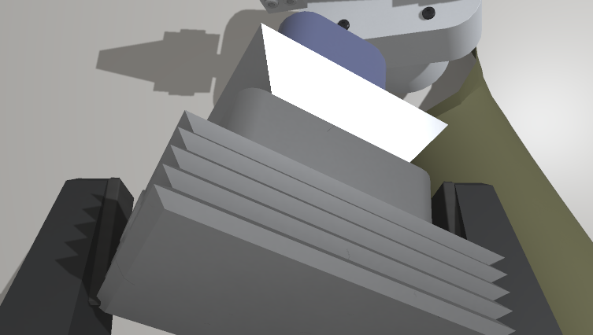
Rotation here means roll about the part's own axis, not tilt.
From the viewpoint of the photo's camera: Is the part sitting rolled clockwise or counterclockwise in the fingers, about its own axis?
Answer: Clockwise

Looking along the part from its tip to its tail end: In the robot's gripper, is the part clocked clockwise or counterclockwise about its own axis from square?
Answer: Counterclockwise

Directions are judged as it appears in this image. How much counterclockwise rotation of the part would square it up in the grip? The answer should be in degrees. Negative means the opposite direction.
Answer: +26

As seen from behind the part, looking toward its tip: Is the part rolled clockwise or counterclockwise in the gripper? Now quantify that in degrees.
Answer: Clockwise, 26°
